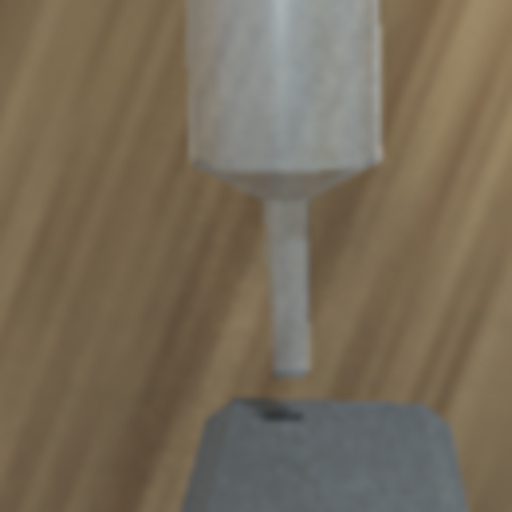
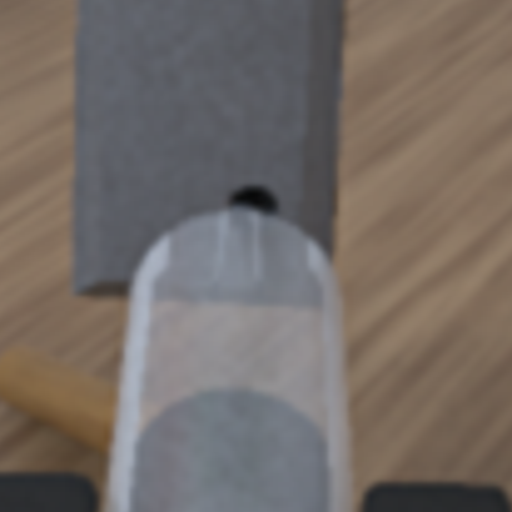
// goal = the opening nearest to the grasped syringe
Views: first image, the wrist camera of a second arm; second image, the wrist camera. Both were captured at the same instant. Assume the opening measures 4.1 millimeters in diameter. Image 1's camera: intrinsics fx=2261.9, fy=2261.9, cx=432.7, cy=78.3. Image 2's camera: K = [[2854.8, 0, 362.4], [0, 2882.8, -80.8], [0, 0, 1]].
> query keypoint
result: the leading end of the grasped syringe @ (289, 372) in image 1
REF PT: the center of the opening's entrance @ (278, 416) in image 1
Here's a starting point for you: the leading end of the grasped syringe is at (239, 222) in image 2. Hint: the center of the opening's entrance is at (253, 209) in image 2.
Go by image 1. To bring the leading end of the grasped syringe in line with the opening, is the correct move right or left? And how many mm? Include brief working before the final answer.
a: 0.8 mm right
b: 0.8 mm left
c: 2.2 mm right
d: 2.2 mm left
Tip at (289, 372), opening at (278, 416)
Gap along the axis ≈ 3.6 mm
Pushed straight in, it lands at (288, 417)
Its miss has a component of 10.4 px right
Scale that way ≈ 12.59 px/mm
Offset = 10.4 / 12.59 = 0.8 mm
So: b
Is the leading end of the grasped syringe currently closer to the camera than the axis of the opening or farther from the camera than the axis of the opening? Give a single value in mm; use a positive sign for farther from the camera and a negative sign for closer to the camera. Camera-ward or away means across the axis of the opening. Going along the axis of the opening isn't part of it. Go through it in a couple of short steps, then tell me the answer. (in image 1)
Image 1: tip at (289, 372), opening at (278, 416)
Image 2: tip at (239, 222), opening at (253, 209)
Let g be the gap along the axis, d the offset away from image 1's camera, and s the offset to the right in image 1
s ≈ 0.8 mm
In image 1 it looks 3.4 mm out along the axis: 0.98 g + 0.22 d = 3.4
In image 2 it looks 1.1 mm out along the axis: 0.36 g + 0.92 d + 0.14 s = 1.1
Solving: g = 3.5 mm, d = -0.3 mm
So: -0.3
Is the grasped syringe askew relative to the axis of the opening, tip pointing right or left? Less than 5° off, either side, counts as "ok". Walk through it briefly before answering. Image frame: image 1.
Tip at (289, 372)
20 mm back along its center line: (285, 122)
If it were straight, that would be at (298, 122)
The difference has a component of 13.9 px left
At about 12.71 px/mm, that's 13.9 / 12.71 = 1.1 mm
Its back end leans asin(1.1 / 20) = 3° that way, so its tip points right
So: ok
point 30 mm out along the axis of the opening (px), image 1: (291, 40)
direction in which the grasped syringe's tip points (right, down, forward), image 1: [0.01, 1.00, 0.07]
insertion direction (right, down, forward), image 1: [-0.04, 1.00, 0.07]
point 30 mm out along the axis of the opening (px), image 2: (225, 369)
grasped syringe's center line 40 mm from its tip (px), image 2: (231, 457)
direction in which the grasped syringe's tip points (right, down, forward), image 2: [-0.03, -0.27, 0.96]
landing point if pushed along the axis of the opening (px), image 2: (242, 205)
